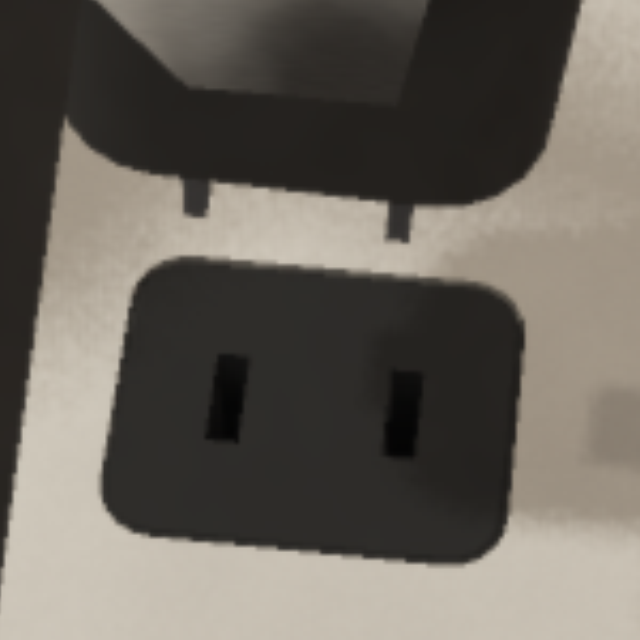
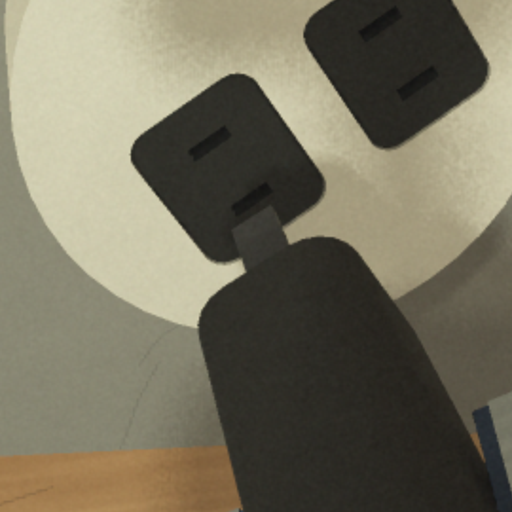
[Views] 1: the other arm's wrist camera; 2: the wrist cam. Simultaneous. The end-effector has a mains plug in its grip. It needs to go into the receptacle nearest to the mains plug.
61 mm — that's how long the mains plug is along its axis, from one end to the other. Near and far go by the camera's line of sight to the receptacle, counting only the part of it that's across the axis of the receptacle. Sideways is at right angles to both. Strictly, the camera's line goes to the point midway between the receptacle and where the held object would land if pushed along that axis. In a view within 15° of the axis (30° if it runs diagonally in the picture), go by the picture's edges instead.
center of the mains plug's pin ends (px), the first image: [301, 188]
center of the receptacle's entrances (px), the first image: [315, 405]
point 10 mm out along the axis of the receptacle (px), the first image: [313, 334]
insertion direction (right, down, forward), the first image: [0.03, 0.44, 0.90]
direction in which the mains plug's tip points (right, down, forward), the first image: [-0.02, 0.37, 0.93]
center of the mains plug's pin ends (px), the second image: [276, 249]
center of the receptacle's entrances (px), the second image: [230, 172]
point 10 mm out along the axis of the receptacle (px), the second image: [245, 201]
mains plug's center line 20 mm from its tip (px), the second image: [315, 348]
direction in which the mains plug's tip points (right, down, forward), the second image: [-0.18, -0.38, 0.91]
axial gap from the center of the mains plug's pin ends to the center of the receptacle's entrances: 26.1 mm
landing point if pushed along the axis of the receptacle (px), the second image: [233, 164]
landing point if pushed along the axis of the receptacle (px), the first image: [305, 392]
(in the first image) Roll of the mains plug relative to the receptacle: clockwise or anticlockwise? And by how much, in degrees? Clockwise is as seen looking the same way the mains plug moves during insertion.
clockwise, 0.1 degrees
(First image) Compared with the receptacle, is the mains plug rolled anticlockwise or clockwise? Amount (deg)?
clockwise, 0.1 degrees
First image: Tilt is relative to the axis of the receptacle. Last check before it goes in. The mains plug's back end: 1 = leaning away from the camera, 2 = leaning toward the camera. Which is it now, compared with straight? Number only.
2
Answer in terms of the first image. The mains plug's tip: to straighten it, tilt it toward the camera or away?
Toward, by 4.3°.
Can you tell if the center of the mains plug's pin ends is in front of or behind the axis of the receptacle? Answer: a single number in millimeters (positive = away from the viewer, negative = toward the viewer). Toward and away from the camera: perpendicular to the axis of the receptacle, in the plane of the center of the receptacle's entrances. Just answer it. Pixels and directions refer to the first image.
1.1
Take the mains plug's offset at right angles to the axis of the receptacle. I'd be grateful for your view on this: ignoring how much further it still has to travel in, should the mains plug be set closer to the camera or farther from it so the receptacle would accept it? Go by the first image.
closer
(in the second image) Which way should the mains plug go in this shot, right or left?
It should go left.
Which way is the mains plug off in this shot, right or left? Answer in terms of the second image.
It's off to the right.
